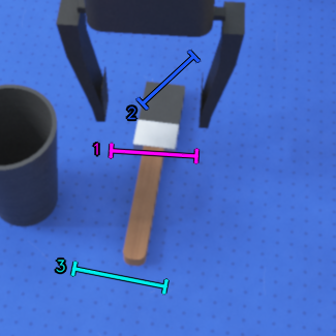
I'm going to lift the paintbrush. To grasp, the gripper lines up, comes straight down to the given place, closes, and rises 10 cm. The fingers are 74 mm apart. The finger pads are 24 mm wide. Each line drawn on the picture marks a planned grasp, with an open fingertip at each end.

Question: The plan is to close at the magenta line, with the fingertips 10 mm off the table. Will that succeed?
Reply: Yes.
